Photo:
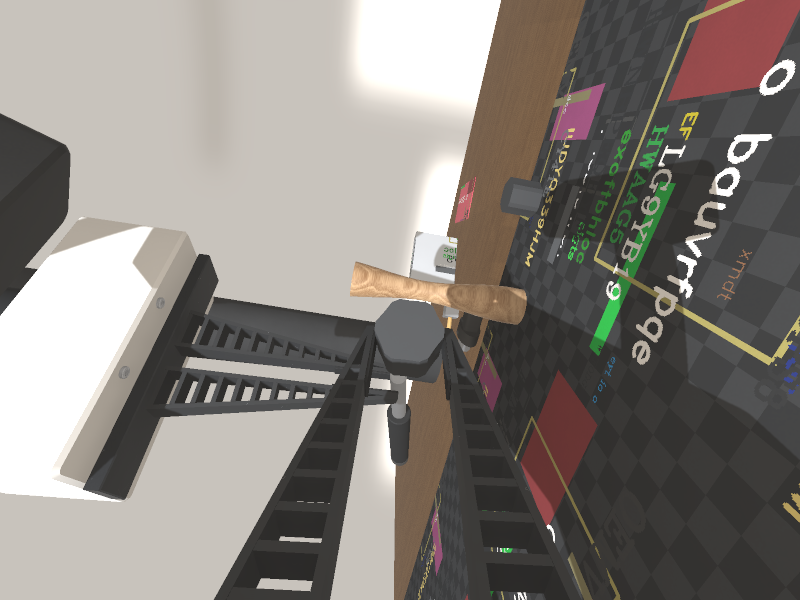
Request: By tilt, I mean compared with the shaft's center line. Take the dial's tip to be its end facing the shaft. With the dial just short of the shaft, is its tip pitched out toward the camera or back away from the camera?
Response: Back away from the camera

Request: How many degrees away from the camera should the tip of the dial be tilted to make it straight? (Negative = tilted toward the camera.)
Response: -8.7°

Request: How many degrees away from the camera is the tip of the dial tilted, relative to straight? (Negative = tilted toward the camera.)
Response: 8.7°

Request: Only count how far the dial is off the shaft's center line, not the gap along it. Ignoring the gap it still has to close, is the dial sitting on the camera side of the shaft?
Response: Yes

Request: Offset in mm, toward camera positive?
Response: 2.3 mm

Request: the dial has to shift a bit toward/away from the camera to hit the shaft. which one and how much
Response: away, 2.3 mm

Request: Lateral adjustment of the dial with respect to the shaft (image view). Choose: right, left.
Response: Left

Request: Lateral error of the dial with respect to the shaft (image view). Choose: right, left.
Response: Right
